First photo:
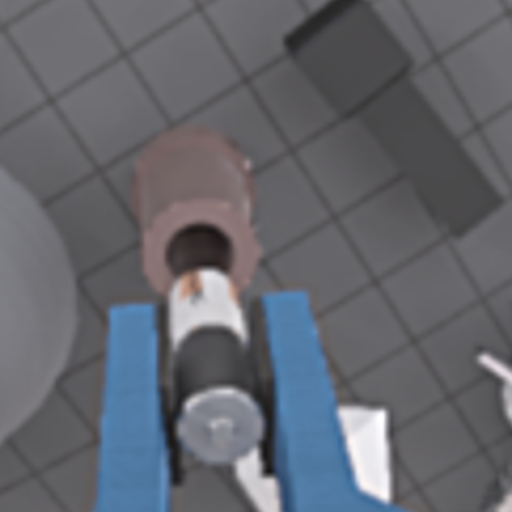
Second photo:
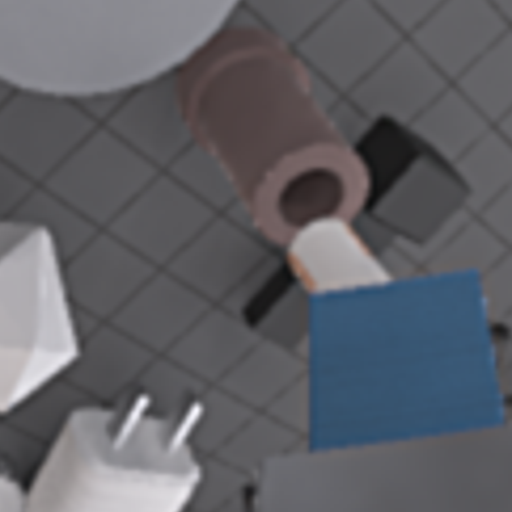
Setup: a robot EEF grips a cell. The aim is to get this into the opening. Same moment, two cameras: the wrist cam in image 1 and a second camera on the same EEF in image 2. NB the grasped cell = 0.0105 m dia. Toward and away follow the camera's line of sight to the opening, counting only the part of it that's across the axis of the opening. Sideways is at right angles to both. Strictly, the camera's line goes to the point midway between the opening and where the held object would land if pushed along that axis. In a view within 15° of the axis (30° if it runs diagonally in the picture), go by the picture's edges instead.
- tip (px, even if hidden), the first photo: (203, 300)
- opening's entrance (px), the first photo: (200, 255)
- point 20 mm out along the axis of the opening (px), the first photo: (205, 304)
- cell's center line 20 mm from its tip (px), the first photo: (210, 351)
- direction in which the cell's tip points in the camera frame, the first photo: [-0.03, -0.11, 0.99]
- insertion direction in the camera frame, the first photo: [-0.03, -0.16, 0.99]
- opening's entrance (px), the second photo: (311, 198)
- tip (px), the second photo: (319, 246)
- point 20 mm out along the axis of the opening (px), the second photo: (361, 272)
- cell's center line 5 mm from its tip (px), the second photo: (333, 265)
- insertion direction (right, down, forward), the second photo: [-0.41, -0.41, 0.81]
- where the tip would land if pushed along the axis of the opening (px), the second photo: (293, 204)
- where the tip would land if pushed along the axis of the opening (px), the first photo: (200, 272)
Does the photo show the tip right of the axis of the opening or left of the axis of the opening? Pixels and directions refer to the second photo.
left
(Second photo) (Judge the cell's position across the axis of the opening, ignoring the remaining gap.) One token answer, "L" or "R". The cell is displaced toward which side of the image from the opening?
L
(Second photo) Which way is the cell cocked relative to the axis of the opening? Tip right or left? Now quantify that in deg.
left, 3°
